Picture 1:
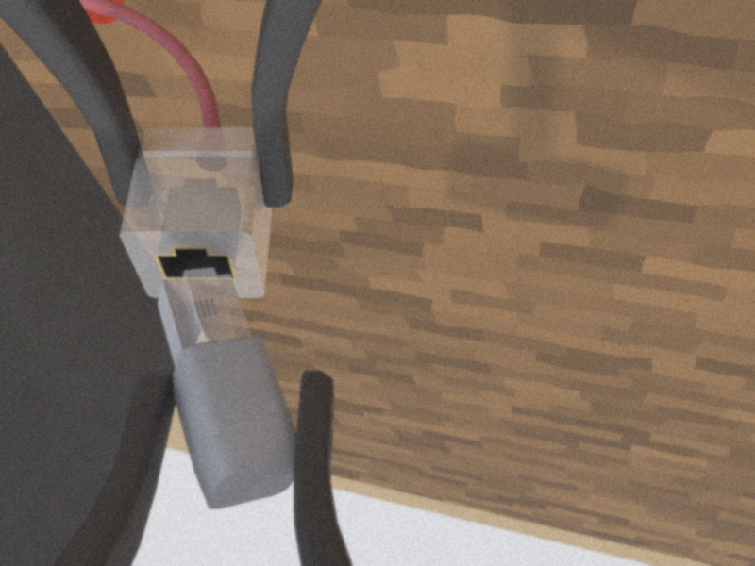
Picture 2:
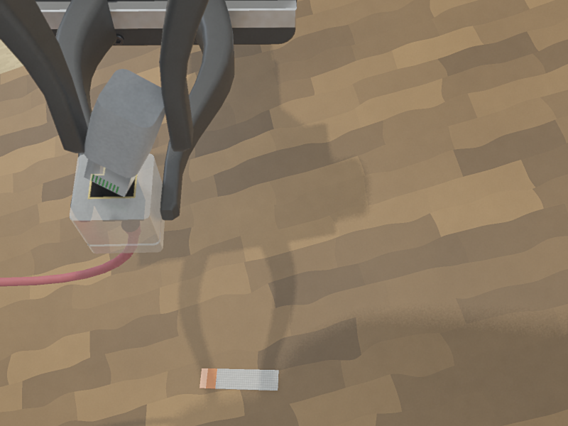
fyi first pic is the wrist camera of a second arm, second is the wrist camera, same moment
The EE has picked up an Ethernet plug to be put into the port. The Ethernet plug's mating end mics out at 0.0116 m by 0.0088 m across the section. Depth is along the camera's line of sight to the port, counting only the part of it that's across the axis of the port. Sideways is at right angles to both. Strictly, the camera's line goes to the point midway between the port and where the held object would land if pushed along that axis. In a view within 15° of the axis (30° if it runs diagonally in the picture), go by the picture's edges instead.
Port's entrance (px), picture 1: (196, 266)
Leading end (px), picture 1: (193, 287)
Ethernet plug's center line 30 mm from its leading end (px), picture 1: (242, 443)
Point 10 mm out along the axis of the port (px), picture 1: (188, 316)
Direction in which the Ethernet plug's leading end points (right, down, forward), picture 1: [-0.36, -0.79, 0.50]
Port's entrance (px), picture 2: (112, 186)
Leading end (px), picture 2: (109, 178)
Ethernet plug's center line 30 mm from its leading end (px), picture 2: (128, 115)
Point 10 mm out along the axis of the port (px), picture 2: (104, 167)
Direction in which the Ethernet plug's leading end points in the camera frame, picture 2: [-0.39, 0.43, 0.82]
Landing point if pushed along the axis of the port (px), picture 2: (113, 186)
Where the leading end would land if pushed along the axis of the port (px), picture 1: (196, 266)
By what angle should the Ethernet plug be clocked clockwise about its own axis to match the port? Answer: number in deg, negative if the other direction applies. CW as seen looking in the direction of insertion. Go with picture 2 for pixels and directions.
-20.5
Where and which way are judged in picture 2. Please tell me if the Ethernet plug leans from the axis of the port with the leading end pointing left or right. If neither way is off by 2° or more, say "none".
Left
